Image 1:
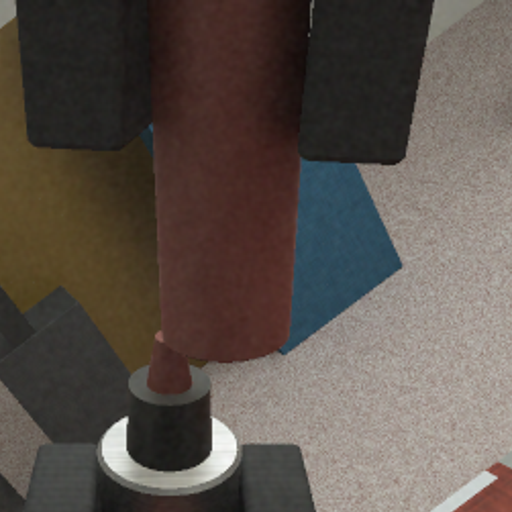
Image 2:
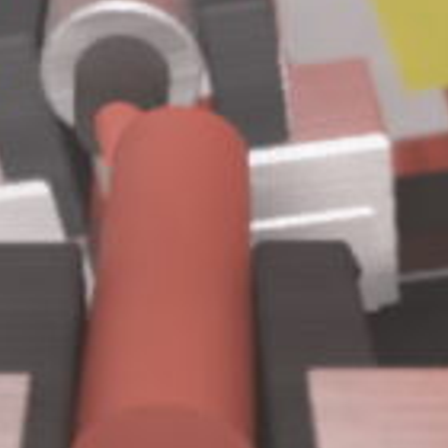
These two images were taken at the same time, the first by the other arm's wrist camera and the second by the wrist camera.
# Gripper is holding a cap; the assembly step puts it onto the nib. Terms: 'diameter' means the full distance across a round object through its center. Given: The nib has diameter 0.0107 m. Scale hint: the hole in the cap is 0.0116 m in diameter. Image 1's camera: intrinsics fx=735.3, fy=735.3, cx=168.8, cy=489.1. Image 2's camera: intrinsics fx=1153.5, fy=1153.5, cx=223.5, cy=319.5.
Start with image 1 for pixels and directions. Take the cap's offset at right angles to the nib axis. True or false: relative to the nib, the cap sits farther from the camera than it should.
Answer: False

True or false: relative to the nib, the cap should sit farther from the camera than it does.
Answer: True

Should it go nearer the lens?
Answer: No

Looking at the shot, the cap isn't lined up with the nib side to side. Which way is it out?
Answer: Right

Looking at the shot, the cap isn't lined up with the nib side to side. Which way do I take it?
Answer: Left

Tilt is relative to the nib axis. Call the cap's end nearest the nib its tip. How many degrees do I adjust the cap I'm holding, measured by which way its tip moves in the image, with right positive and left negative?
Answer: -2°

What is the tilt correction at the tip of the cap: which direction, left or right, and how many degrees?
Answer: Left, 2°

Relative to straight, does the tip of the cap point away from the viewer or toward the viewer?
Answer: toward

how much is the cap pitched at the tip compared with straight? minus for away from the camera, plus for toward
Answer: +3°

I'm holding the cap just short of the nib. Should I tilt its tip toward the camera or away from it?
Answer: Away from the camera.
